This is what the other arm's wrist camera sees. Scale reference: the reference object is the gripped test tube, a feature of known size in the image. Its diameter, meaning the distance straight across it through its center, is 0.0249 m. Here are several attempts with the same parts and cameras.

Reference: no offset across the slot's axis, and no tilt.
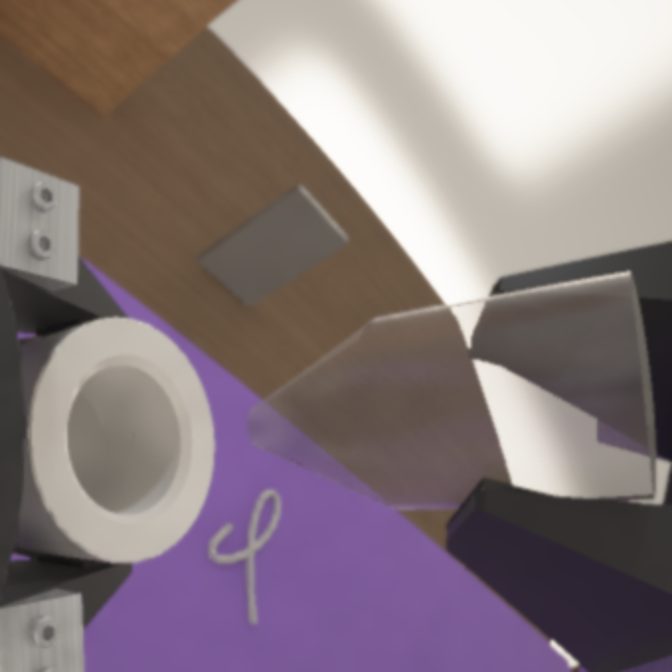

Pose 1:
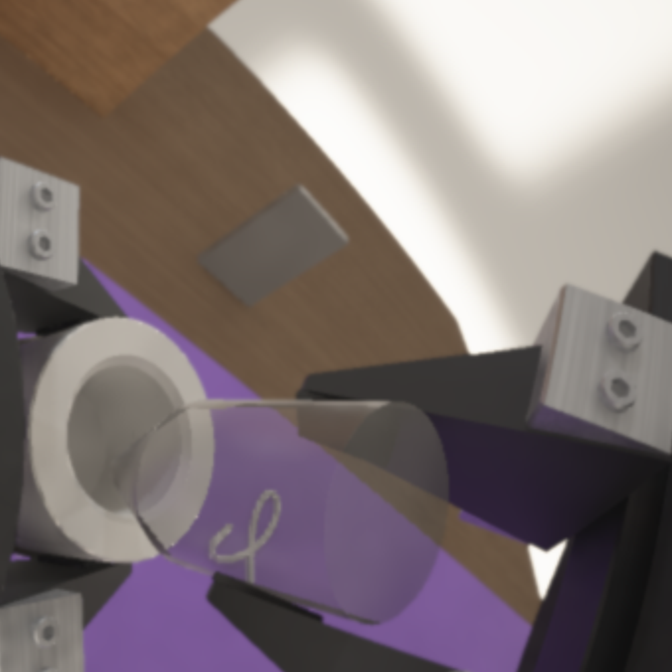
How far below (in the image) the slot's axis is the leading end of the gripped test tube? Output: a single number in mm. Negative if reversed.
5

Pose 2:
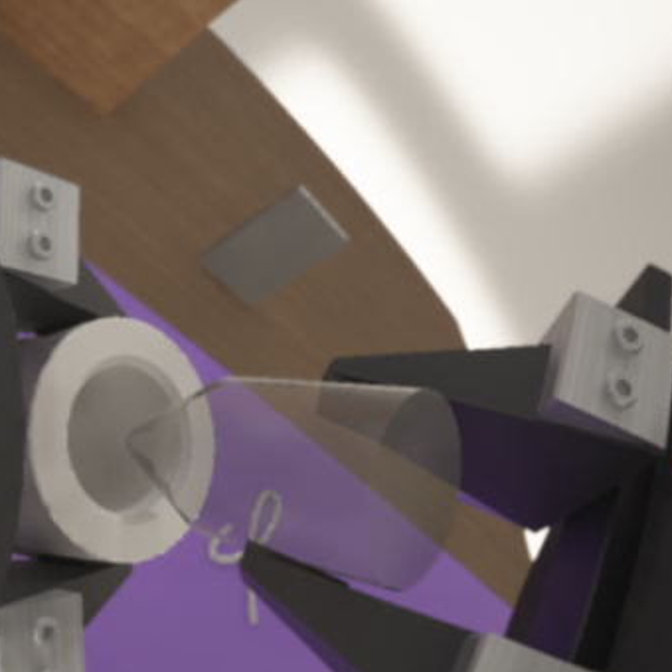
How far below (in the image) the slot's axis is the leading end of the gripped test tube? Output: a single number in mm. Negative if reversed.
1

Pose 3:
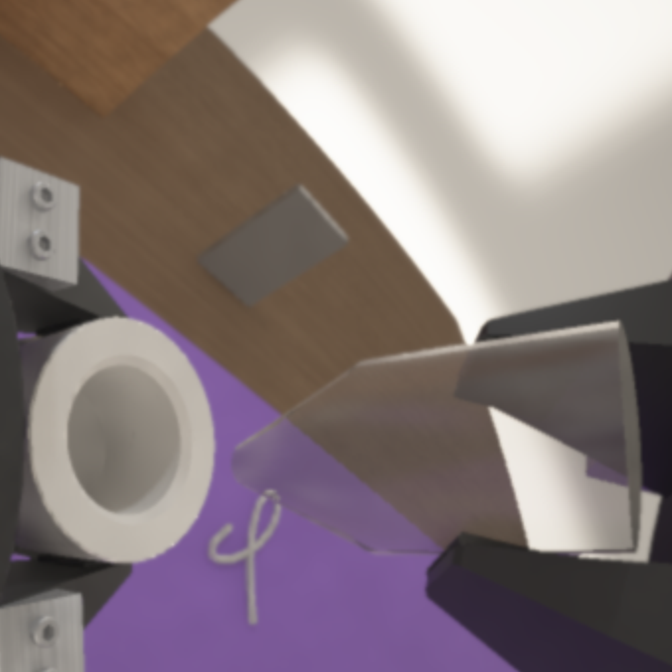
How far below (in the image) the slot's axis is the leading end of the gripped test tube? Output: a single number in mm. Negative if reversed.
5

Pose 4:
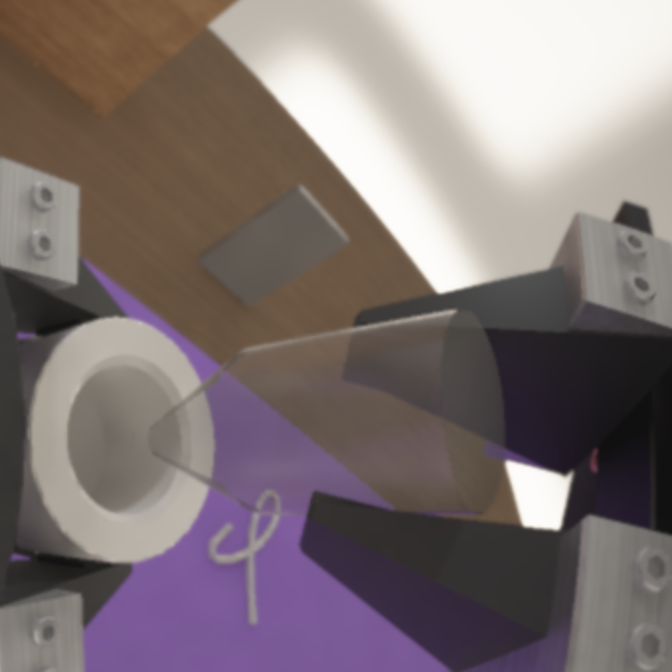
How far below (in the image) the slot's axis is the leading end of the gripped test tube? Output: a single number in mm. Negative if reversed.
1

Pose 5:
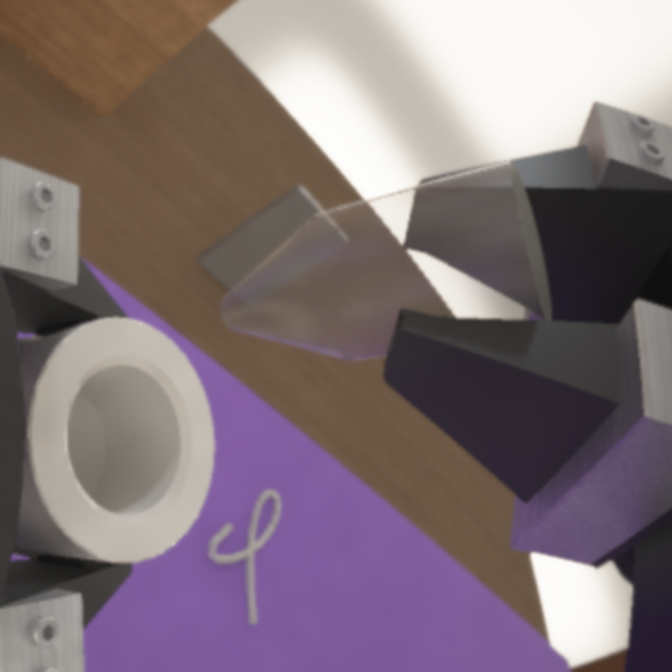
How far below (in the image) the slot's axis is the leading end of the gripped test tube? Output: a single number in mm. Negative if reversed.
-19

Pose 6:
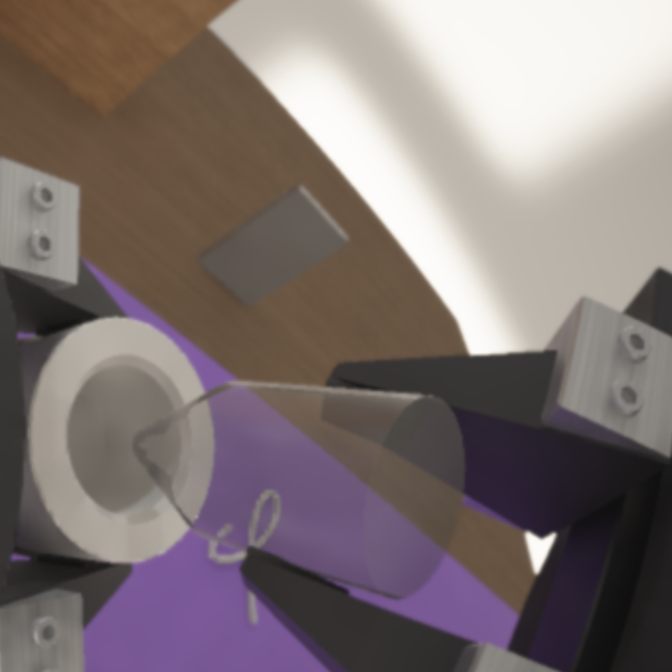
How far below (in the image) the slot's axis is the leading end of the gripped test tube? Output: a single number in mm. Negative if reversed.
1

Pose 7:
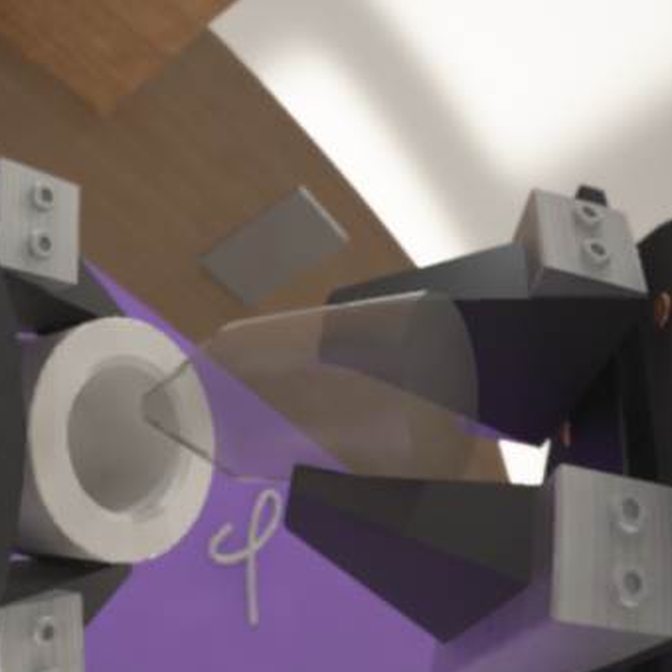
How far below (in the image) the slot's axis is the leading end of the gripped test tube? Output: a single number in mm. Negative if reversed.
-5
